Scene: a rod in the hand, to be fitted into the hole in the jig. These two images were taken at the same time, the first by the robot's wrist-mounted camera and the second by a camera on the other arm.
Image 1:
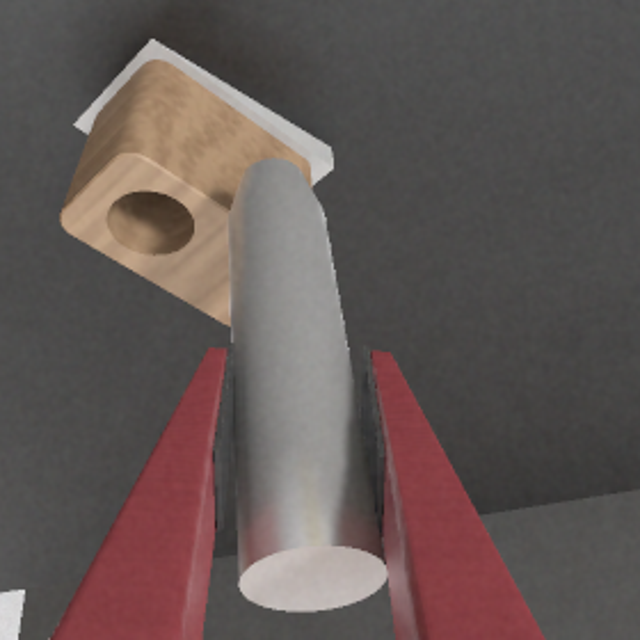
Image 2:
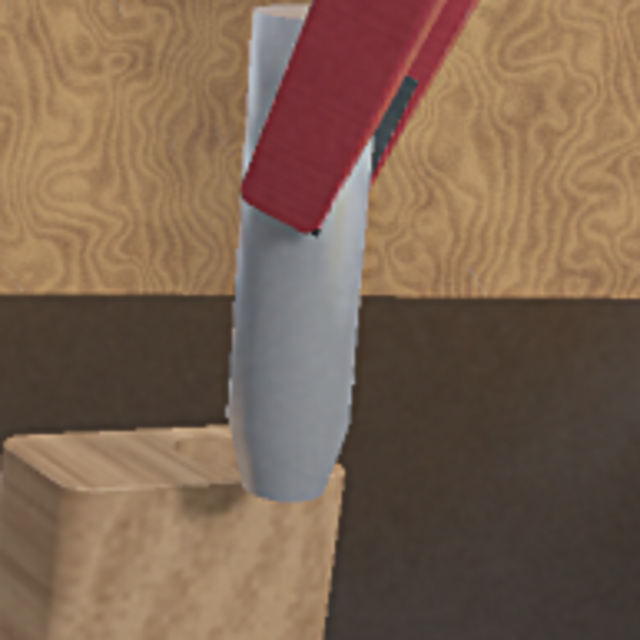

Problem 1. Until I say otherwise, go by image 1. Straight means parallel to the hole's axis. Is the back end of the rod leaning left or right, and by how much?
Right, 6°
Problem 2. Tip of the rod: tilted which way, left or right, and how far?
6° to the left
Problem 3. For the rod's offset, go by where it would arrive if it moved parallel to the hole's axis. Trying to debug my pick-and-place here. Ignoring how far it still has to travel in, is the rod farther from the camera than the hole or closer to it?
Closer
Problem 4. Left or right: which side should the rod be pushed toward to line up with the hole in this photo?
left
